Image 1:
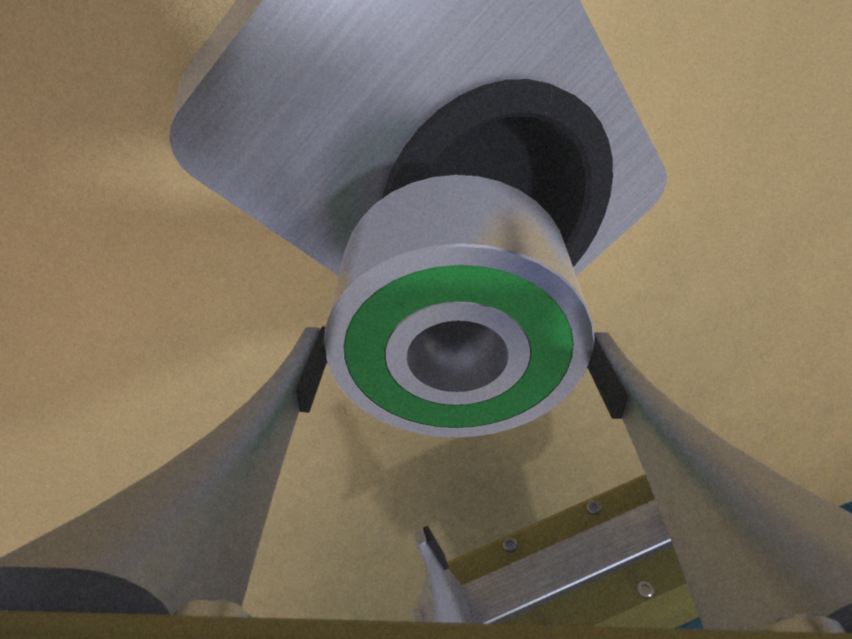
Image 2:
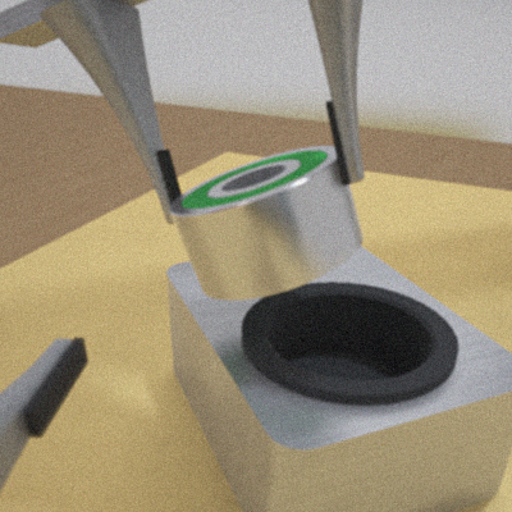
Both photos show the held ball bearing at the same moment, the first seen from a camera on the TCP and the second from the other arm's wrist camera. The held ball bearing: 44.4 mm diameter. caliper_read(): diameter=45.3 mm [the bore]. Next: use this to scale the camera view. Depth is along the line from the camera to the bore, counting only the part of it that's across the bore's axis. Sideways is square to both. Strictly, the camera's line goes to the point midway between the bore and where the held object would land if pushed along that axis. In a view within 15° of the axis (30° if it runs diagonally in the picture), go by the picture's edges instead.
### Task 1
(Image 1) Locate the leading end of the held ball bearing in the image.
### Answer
(453, 280)
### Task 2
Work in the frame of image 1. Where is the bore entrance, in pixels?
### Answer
(503, 217)
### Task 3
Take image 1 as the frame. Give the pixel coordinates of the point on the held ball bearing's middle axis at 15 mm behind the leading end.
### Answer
(456, 330)
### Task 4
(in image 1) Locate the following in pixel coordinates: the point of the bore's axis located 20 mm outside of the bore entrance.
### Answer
(546, 259)
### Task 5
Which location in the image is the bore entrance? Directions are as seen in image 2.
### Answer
(349, 329)
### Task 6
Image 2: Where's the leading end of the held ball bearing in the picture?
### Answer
(280, 258)
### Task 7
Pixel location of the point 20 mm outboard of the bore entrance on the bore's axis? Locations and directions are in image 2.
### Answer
(356, 262)
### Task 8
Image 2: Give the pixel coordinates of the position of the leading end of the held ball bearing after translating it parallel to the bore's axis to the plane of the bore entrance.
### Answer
(278, 319)
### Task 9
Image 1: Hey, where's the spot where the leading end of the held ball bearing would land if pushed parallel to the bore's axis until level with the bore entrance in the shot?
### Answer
(424, 237)
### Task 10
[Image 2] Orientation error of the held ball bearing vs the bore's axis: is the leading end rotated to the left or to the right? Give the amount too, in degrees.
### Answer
20° right
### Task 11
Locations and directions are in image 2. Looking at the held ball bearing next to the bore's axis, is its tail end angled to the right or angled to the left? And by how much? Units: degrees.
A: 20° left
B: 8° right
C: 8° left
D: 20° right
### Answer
A
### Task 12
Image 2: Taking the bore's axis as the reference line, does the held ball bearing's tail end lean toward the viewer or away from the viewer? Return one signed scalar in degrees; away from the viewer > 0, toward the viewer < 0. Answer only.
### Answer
2
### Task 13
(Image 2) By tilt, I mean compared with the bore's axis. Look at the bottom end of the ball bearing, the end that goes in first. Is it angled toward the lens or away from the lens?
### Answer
toward
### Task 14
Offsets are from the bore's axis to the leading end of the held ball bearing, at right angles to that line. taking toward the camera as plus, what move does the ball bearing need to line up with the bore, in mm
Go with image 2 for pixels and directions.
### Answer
+2.7 mm
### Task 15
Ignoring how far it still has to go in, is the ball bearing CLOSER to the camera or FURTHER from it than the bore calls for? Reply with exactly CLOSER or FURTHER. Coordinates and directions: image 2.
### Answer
FURTHER
